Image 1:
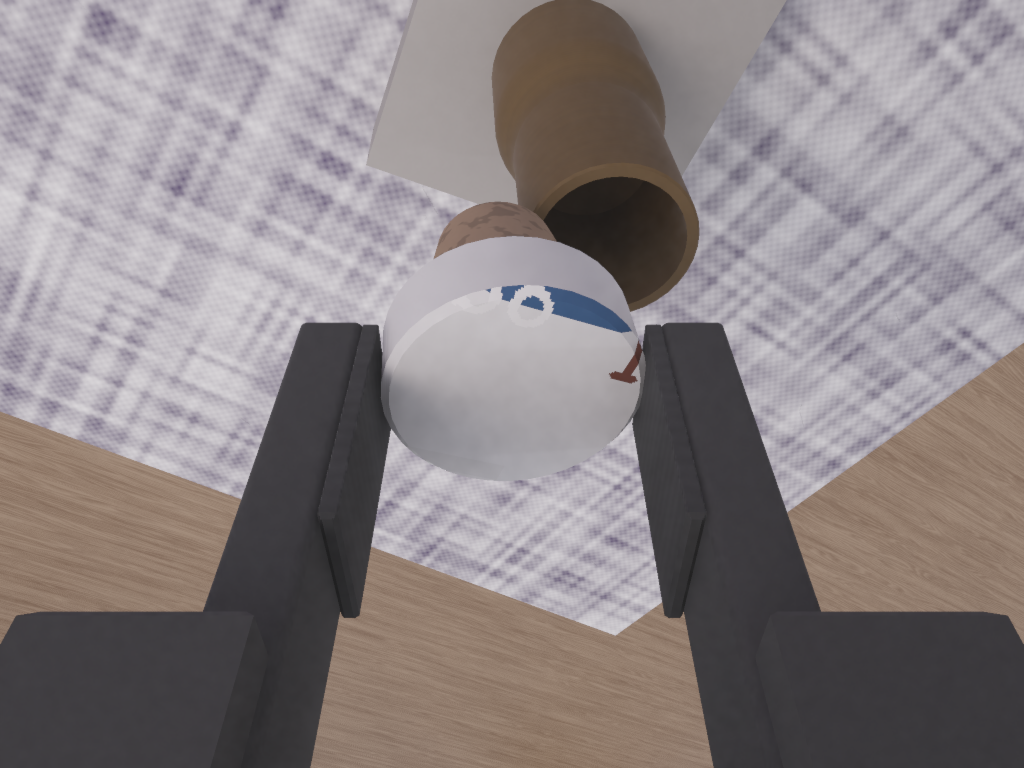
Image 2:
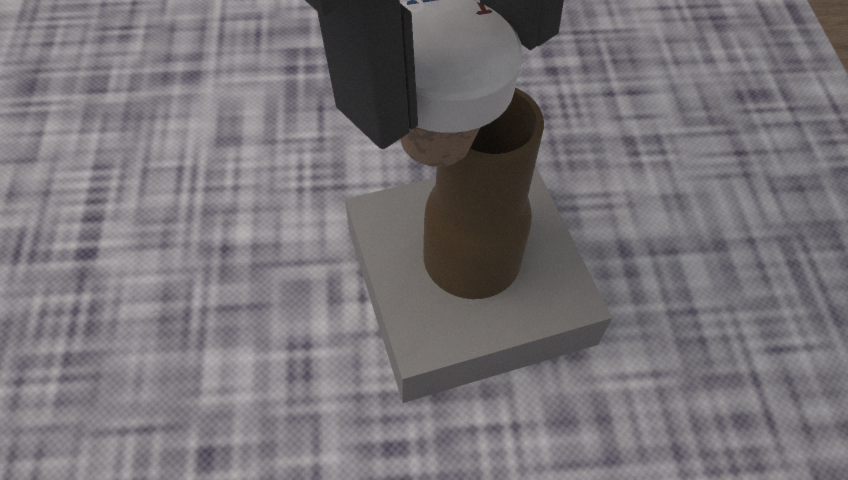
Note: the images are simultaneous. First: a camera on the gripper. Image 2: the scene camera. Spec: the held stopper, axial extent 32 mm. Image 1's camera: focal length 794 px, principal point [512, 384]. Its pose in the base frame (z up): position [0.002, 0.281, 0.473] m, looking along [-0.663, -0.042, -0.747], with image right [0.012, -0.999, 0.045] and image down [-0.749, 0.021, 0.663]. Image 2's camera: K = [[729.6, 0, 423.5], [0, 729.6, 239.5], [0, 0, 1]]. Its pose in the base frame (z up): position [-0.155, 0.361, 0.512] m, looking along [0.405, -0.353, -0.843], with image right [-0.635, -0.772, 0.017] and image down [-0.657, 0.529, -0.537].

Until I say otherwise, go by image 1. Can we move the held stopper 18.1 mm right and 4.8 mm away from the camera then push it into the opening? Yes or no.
No. Swing the held stopper's back end 2.5° left, pivoting on its leading end. Then make that move, and slide it straight in.
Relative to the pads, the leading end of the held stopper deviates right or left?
left
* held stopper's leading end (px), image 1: [495, 253]
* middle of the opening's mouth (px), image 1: [611, 246]
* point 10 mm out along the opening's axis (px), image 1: [620, 281]
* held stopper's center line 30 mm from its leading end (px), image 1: [514, 386]
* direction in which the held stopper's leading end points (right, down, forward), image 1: [-0.09, -0.68, 0.73]
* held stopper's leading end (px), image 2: [435, 139]
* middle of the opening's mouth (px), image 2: [491, 118]
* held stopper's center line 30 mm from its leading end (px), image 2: [447, 50]
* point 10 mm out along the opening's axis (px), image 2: [495, 92]
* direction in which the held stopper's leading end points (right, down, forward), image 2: [-0.07, 0.55, 0.83]
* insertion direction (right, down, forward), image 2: [-0.02, 0.54, 0.84]
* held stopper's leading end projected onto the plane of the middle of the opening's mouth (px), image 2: [435, 149]
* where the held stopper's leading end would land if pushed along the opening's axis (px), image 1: [494, 240]
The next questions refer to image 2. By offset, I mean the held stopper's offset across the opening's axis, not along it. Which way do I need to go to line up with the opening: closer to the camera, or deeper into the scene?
Deeper into the scene.
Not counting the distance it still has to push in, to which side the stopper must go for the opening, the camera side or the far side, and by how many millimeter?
To the far side, 12.3 mm.
